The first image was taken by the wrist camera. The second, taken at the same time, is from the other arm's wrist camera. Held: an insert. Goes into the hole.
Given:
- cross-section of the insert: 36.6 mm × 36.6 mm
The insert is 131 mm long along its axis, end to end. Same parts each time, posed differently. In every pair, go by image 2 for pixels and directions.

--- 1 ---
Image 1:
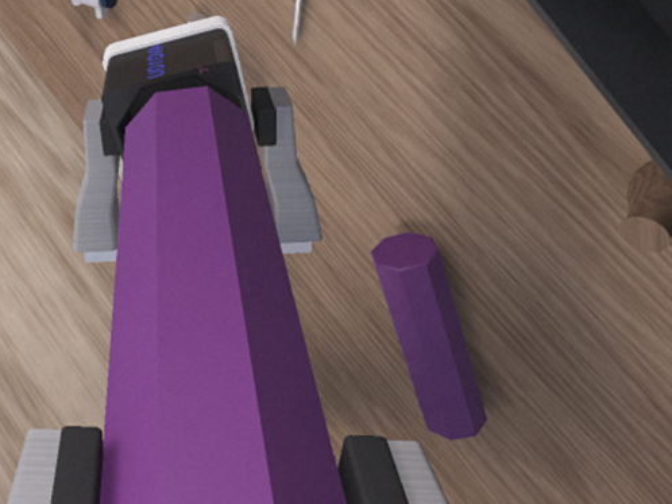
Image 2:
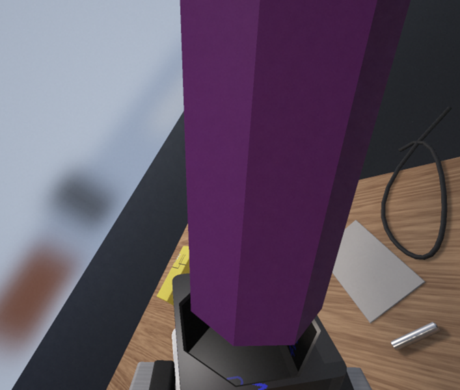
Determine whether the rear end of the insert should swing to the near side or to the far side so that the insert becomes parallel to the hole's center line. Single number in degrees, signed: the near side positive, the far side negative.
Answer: -2
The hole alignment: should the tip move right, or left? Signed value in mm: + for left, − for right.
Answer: 1.1

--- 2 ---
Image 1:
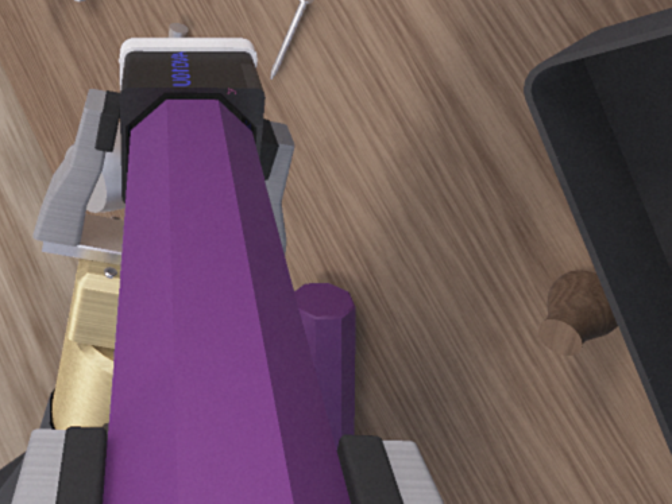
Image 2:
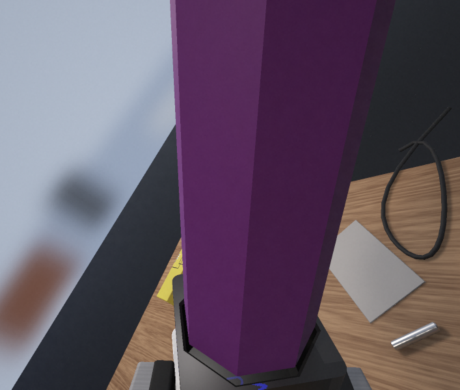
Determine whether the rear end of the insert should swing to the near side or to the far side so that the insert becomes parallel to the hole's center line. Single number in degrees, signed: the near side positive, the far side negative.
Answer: 0
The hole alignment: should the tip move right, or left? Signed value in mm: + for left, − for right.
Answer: 0.0

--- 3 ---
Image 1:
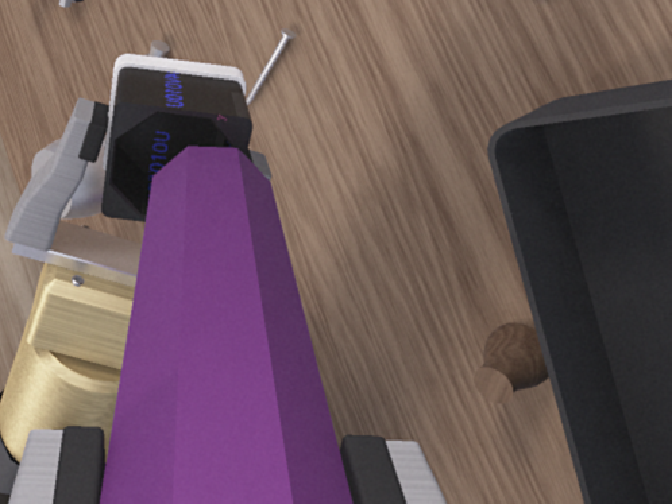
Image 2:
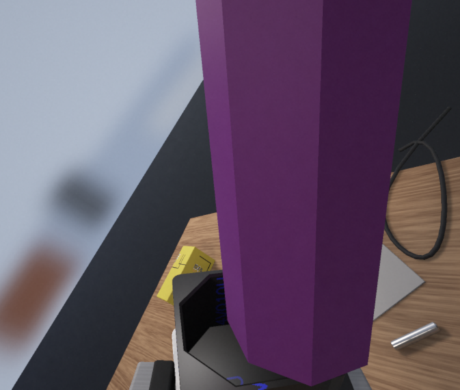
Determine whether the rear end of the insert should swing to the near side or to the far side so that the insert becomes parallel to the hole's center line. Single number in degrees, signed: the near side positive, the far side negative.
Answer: 5
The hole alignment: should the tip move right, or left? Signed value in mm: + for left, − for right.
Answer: 14.6

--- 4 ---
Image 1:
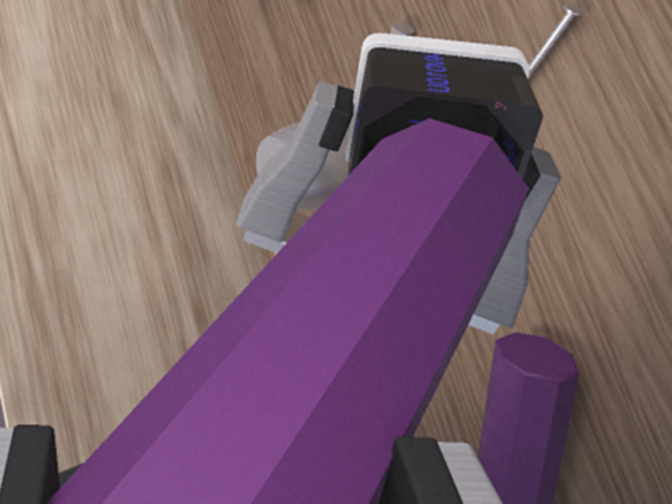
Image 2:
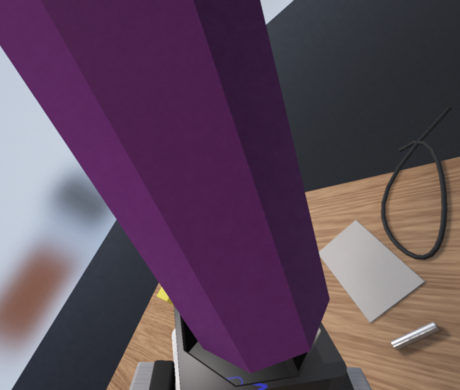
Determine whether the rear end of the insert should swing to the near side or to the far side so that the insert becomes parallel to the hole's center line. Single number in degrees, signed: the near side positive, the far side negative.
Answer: -9
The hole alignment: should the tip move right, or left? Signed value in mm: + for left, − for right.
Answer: 3.1
